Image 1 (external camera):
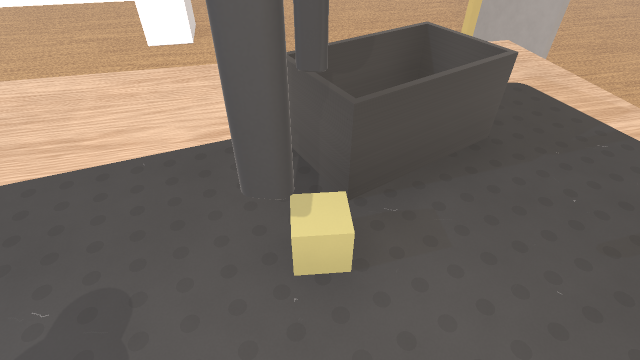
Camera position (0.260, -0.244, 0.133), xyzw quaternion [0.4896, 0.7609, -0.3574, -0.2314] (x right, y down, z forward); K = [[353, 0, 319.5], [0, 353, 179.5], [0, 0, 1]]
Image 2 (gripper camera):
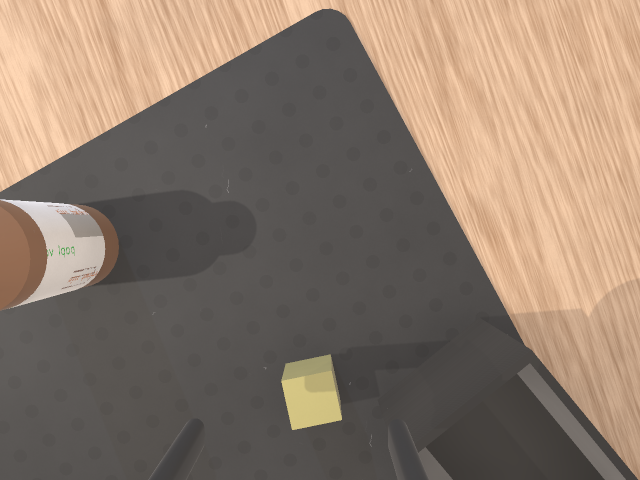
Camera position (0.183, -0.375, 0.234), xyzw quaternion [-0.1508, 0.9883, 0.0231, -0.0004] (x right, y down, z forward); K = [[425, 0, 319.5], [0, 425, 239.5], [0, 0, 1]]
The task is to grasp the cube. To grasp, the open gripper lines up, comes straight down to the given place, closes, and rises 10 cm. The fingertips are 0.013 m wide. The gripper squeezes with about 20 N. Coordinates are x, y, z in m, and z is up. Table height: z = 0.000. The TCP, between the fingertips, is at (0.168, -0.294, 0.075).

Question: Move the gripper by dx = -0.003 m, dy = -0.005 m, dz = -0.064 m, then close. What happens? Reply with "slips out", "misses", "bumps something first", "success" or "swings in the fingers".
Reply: success
